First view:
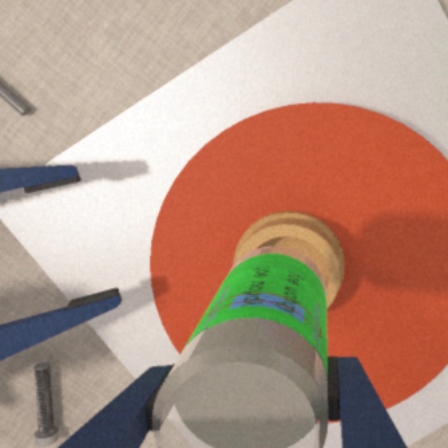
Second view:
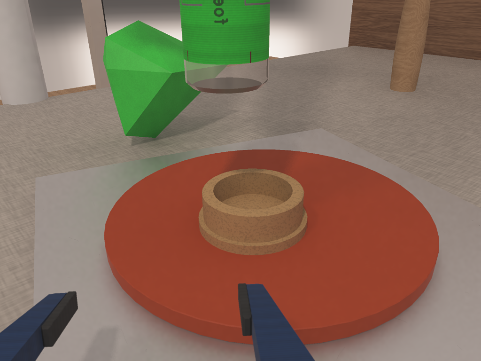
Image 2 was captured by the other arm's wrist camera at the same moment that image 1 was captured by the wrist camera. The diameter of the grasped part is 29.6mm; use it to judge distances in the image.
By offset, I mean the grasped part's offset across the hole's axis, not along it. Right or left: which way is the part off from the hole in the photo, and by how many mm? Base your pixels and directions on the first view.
Left, 2.3 mm

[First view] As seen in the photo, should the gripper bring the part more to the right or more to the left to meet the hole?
It should bring it more to the right.

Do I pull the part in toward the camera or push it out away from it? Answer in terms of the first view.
Push it out away from the camera, 9.1 mm.

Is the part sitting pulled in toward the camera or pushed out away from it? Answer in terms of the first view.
Pulled in toward the camera, 9.1 mm.

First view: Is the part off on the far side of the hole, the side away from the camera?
No
